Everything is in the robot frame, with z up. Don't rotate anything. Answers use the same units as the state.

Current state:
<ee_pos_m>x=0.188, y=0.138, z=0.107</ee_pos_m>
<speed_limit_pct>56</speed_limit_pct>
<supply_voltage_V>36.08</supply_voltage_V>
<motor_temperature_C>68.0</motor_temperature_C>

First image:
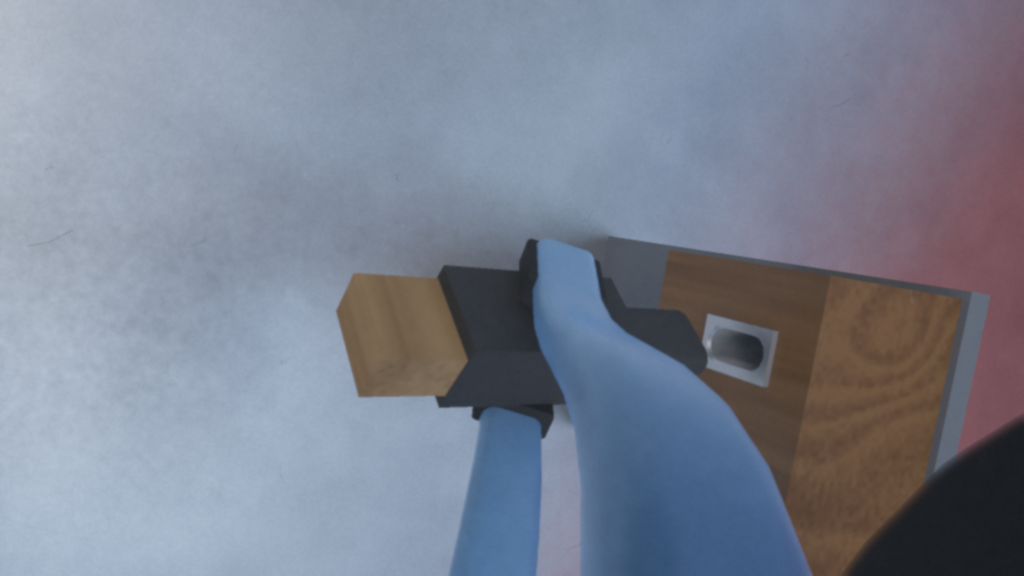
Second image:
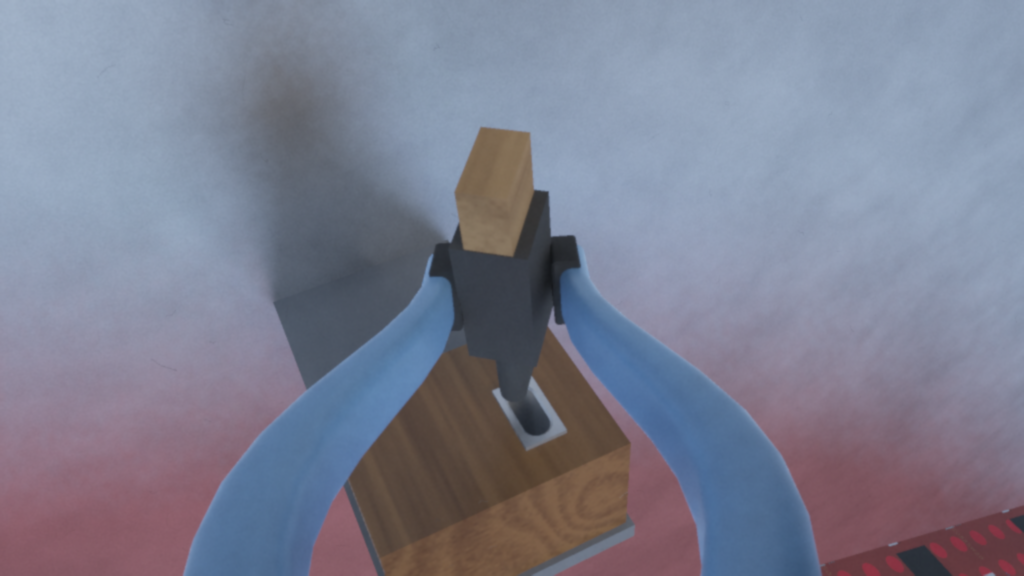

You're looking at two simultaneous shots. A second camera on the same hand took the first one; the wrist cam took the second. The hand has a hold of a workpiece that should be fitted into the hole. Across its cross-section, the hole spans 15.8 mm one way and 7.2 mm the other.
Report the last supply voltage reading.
36.08 V

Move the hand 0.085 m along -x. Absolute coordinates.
x=0.103, y=0.138, z=0.107
